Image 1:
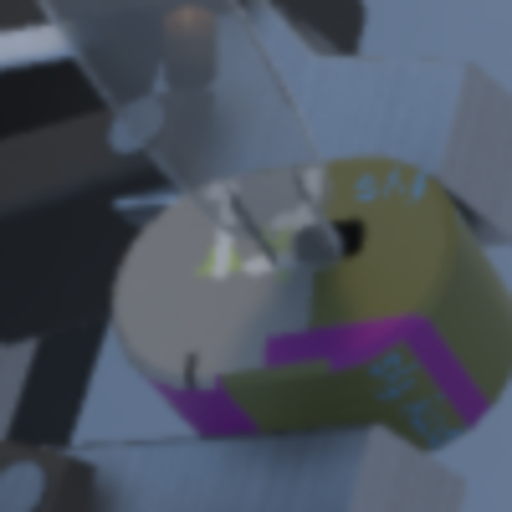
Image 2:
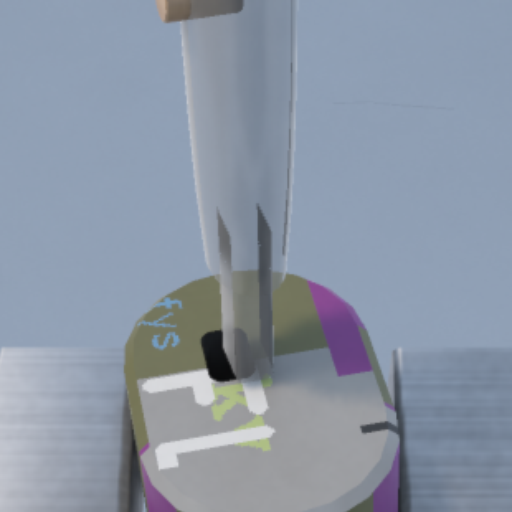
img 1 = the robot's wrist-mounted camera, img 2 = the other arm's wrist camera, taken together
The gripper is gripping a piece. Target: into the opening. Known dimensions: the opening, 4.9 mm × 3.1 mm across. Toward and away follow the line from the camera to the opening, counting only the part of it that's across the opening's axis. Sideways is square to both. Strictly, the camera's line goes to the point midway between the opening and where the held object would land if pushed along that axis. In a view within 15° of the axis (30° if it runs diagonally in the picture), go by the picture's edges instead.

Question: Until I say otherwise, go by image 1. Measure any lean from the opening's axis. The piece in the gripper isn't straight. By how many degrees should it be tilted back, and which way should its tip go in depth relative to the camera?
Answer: 4°, tip toward the camera
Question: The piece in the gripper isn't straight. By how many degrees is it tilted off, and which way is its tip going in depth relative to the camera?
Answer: 4°, tip away from the camera
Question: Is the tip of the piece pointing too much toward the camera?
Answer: No
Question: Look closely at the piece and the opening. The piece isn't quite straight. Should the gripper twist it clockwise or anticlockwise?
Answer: clockwise
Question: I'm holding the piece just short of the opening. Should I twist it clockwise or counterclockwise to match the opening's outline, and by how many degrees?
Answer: Clockwise, 5 degrees.
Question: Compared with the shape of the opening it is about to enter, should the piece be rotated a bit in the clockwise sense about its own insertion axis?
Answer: Yes
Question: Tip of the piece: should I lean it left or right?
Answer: Right.
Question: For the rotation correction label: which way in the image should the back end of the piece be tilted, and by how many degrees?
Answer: Left, 2°
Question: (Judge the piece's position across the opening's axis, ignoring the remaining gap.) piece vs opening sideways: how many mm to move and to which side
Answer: 1.7 mm, right
